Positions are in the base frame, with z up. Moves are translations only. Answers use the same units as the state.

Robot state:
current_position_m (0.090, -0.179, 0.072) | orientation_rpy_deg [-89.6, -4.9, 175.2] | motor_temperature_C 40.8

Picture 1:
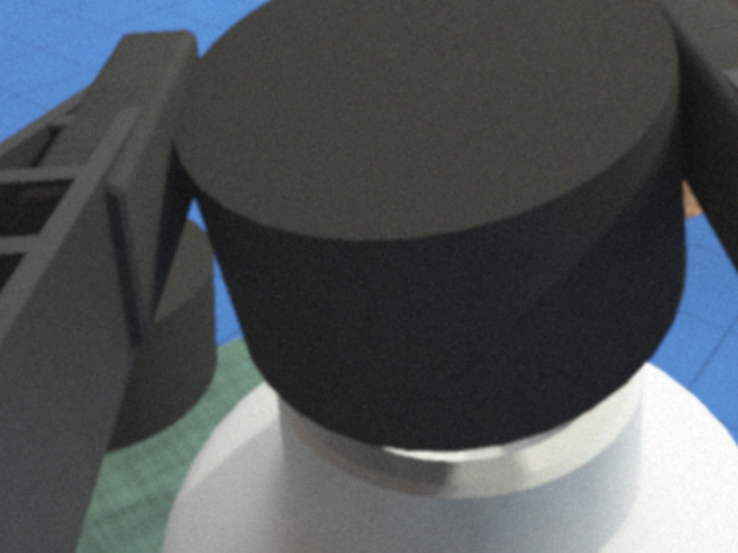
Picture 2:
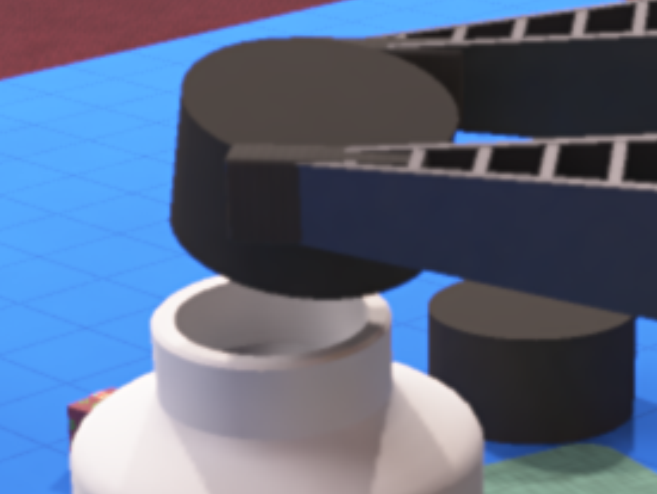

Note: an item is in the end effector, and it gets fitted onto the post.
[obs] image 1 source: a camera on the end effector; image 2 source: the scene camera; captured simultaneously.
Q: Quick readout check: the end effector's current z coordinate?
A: 0.072 m
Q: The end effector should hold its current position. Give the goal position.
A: (0.090, -0.179, 0.072)
